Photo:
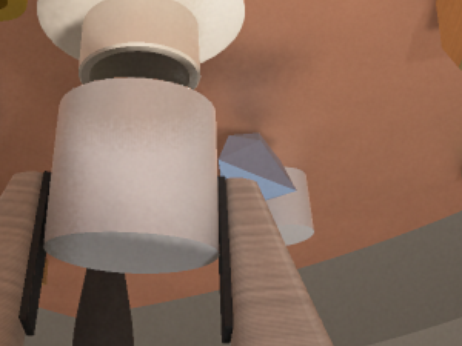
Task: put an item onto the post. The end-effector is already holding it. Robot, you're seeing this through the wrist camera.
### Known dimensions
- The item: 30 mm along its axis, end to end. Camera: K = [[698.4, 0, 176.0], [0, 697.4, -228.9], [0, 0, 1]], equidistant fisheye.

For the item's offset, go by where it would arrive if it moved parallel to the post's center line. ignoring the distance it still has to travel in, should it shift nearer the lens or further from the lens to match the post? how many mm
further from the lens, 1 mm
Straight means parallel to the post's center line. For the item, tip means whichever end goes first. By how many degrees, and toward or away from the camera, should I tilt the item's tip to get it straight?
3.8 degrees, away from the camera.
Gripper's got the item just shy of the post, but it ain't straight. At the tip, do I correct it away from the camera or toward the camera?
Away
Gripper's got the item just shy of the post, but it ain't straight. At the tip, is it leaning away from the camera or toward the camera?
Toward
